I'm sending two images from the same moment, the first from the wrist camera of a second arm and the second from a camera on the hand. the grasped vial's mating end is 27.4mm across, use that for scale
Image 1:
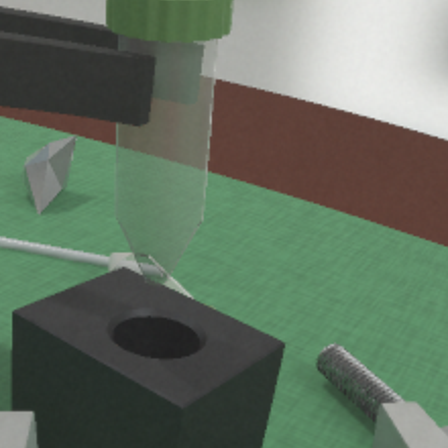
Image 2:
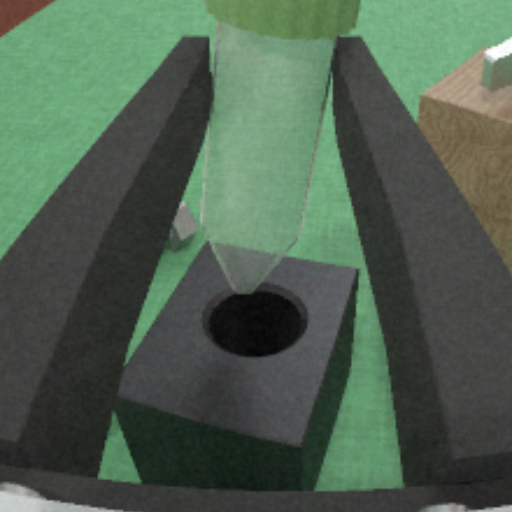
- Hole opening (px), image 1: [157, 332]
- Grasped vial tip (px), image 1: [155, 280]
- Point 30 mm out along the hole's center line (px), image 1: [167, 249]
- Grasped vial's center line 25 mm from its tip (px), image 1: [159, 212]
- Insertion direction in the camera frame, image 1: [-0.11, 0.86, 0.51]
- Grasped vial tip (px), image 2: [243, 286]
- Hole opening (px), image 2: [254, 317]
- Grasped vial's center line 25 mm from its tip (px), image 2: [251, 220]
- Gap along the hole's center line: 17.2 mm
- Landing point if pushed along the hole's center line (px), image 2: [246, 325]
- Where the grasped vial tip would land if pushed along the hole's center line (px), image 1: [150, 326]
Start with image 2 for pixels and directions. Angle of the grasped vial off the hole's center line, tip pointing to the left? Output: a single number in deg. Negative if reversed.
8
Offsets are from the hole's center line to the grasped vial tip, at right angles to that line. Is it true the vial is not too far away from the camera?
Yes
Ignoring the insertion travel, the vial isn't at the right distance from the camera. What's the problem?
It's too close to the camera.
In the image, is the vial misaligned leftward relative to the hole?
Yes
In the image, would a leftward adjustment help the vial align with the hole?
No
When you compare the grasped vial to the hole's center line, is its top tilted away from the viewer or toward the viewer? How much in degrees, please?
Toward, 1°
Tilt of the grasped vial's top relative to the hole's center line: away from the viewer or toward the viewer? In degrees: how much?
Toward, 1°
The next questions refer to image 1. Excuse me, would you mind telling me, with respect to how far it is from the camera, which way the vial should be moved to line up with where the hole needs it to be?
Nearer the camera
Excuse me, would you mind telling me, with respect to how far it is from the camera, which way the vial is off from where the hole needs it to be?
Too far from the camera
